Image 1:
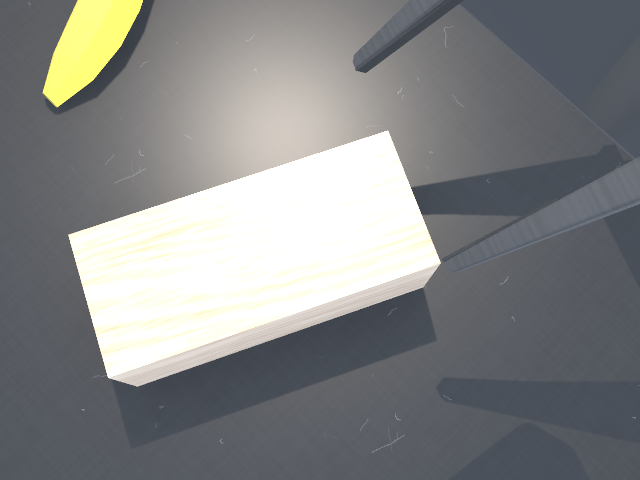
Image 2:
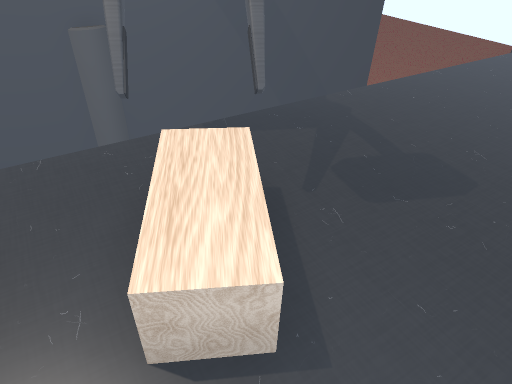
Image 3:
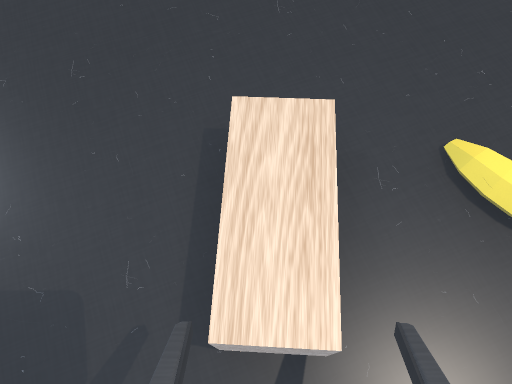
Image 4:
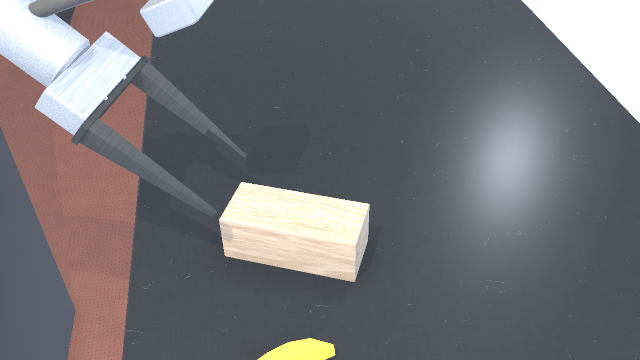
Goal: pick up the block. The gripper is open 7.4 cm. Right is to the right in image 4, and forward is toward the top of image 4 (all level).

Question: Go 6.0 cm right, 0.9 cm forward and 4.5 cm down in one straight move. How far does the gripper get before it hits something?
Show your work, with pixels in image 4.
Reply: Path of the gripper's tip: (230, 184) to (299, 213)
Height above the table: 7.2 cm to 2.7 cm
After 4.6 cm, a finger hits the block at (263, 228).
Answer: About 4.6 cm
